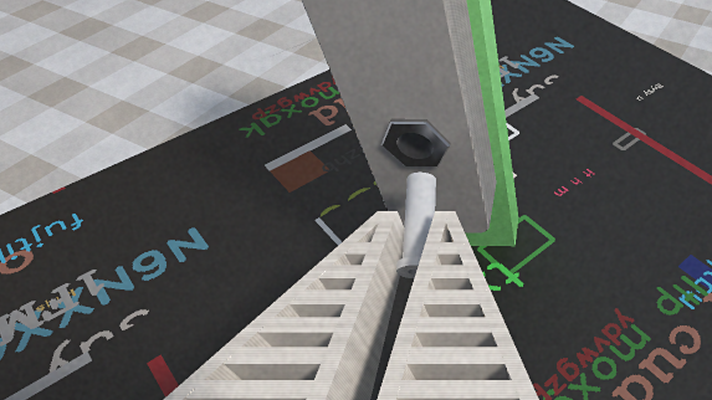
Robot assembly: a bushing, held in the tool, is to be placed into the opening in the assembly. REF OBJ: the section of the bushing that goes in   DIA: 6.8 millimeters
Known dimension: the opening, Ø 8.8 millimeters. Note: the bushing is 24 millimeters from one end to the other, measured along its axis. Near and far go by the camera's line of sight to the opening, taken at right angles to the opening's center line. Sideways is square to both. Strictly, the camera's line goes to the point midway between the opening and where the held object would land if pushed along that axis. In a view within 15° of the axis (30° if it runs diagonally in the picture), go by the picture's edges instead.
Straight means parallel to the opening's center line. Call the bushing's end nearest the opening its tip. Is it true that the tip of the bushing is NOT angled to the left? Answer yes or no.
no
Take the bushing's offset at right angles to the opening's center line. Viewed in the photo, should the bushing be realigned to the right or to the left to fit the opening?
Left
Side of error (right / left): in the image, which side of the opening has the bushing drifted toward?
Right
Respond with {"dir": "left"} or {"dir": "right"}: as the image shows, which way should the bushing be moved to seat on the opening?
{"dir": "left"}
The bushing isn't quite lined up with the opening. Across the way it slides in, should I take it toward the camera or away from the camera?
toward
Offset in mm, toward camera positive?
-3.9 mm
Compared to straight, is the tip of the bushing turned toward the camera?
Yes
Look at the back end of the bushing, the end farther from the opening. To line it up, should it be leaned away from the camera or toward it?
Toward it
